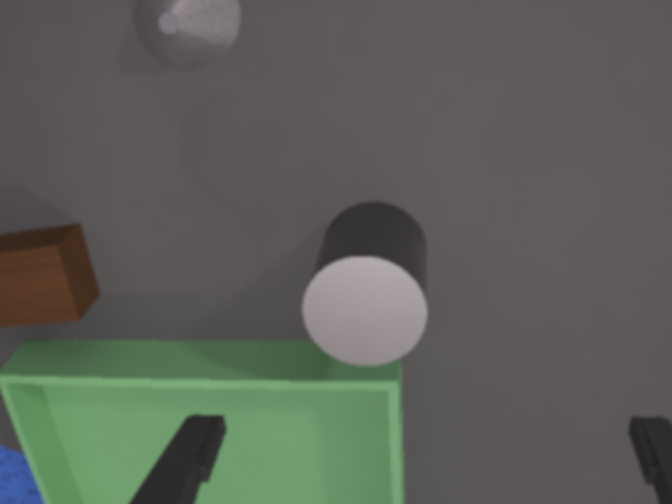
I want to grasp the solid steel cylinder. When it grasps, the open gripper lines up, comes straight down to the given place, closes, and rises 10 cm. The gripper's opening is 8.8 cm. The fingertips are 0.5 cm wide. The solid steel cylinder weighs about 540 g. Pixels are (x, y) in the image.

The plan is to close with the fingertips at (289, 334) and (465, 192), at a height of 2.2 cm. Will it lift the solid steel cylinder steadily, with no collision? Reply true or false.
true
